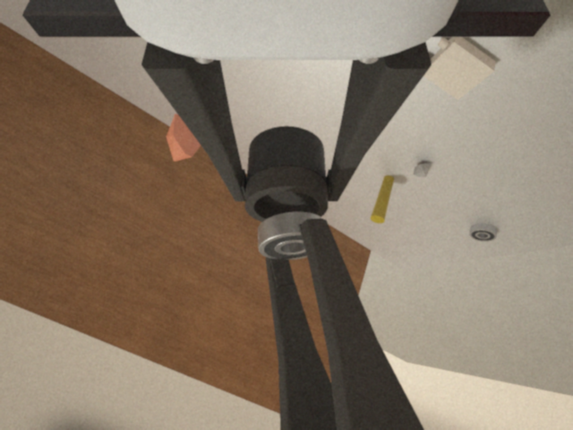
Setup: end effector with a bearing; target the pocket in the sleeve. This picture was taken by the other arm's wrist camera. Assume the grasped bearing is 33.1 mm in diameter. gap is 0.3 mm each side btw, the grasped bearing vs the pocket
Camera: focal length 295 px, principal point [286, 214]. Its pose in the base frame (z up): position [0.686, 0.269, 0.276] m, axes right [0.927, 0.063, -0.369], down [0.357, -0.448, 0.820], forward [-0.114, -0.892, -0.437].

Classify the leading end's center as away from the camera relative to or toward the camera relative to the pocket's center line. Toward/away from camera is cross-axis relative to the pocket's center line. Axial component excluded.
toward
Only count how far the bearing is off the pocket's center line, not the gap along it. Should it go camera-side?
No.
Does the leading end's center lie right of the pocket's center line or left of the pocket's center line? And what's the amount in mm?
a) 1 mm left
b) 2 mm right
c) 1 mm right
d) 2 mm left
b
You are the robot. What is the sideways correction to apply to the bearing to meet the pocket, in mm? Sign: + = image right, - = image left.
-2 mm
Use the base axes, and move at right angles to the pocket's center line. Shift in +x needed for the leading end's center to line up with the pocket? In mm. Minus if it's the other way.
-2
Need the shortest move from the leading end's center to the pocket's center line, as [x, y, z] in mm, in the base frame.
[-2.1, -2.9, 0.8]
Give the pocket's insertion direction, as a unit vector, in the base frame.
[-0.37, 0.00, -0.93]
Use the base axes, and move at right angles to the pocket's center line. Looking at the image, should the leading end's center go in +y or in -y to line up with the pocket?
-y
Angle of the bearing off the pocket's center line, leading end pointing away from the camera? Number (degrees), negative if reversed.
+2
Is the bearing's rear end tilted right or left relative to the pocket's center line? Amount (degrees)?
right, 5°
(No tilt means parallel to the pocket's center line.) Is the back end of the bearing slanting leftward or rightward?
It slants rightward.
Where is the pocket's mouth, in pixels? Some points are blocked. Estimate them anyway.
[286, 208]
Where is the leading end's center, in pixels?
[291, 228]
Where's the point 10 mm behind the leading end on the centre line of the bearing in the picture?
[293, 247]
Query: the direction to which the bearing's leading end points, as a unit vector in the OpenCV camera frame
[-0.09, -0.88, 0.48]
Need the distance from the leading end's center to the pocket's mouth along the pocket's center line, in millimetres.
12 mm
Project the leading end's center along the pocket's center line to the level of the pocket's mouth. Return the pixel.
[291, 206]
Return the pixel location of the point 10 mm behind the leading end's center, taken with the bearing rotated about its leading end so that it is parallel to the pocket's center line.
[291, 247]
